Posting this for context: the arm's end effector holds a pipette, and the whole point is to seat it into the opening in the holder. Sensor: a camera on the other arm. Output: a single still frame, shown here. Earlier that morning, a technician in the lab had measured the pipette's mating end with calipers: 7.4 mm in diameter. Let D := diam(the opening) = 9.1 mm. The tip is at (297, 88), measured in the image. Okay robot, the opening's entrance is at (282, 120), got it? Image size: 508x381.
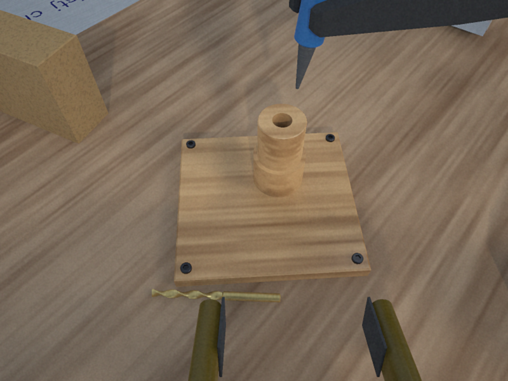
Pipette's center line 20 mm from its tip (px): (307, 46)
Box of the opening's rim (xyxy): [272, 113, 292, 127]
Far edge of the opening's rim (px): (283, 113)
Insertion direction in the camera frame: [0.00, 0.57, 0.82]
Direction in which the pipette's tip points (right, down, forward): [-0.11, 0.60, 0.79]
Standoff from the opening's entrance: 15.3 mm
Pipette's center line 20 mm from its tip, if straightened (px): (301, 46)
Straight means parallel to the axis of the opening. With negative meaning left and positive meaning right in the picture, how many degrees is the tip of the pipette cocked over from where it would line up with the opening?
-6°
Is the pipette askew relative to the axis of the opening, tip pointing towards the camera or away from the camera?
Towards
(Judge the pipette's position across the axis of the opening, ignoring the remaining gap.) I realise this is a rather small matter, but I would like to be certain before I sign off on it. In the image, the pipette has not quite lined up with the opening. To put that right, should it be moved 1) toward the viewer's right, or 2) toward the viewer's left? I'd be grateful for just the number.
2
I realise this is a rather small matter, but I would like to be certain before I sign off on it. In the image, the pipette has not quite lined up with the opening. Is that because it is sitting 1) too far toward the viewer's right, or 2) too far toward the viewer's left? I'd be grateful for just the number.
1
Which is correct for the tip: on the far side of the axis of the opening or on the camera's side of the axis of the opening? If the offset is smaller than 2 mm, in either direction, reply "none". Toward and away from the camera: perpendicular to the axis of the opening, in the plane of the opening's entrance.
Far side
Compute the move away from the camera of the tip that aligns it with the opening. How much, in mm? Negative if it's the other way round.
-4.2
